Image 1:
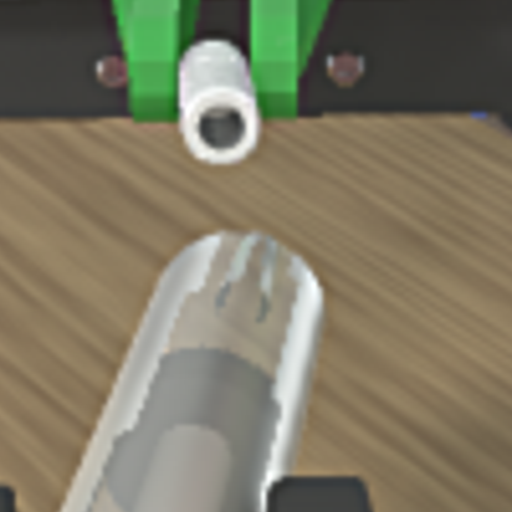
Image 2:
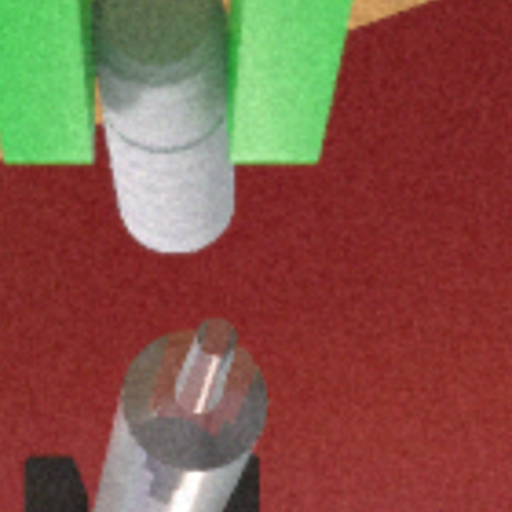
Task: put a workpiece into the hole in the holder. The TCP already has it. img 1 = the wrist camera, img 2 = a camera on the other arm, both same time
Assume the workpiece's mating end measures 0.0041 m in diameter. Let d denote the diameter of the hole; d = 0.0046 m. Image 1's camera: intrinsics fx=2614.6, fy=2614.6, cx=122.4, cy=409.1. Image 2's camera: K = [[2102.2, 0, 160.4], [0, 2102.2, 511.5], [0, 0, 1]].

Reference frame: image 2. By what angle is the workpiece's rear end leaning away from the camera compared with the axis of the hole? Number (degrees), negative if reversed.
1

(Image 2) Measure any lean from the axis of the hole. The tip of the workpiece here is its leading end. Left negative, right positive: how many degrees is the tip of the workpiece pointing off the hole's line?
8°

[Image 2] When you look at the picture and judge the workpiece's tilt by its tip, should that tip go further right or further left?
The tip should go further left.

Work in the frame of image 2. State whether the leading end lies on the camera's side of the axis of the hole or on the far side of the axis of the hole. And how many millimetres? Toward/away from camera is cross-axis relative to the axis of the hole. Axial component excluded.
Far side, 2.6 mm

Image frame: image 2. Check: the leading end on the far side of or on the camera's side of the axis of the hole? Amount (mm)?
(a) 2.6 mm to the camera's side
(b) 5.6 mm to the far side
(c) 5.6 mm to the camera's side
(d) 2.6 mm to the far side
d
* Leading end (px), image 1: (258, 251)
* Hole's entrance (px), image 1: (221, 127)
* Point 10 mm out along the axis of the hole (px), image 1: (225, 151)
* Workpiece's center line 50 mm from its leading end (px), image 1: (192, 462)
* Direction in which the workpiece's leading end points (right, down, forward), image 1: [0.13, -0.33, 0.93]
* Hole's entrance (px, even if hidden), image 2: (177, 201)
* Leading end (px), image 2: (217, 337)
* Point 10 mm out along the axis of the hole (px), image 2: (183, 257)
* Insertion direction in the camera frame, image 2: [-0.05, -0.25, -0.97]
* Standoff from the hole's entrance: 35.2 mm
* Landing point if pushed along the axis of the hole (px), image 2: (203, 161)
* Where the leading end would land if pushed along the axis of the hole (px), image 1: (240, 155)
